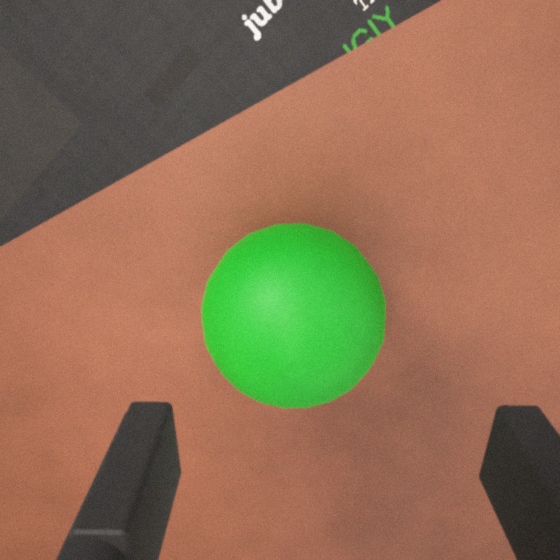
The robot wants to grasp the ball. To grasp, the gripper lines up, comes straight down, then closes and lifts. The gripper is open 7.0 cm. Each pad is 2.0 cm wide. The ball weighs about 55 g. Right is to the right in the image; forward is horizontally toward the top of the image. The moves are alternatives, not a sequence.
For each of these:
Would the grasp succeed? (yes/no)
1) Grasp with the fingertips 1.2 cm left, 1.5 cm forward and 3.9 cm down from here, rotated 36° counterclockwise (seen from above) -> yes
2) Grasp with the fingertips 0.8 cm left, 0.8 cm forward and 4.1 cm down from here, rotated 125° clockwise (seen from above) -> yes
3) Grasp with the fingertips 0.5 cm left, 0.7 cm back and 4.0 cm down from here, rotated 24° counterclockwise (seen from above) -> yes
